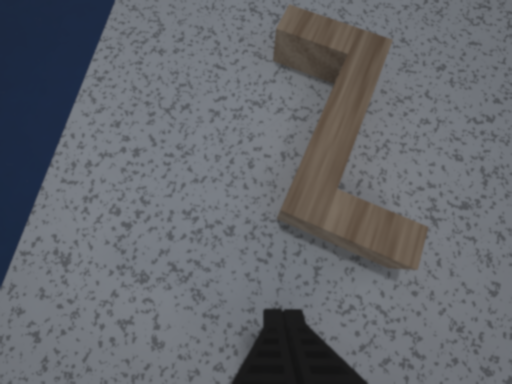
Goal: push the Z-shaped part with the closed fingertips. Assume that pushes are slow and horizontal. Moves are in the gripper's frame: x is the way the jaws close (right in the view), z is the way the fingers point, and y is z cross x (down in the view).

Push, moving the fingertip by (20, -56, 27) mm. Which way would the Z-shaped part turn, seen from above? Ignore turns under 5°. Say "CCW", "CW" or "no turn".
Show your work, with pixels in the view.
The push goes from (282, 322) to (321, 183).
In the view, it goes mostly up.
The center of mass is at (335, 127).
The push's line passes through the center of mass.
Pushing up, through the center of mass, slides it with almost no turn.
Answer: no turn

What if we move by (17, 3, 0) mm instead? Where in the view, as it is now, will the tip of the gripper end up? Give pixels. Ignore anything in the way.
(322, 328)

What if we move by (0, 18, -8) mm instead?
(283, 375)
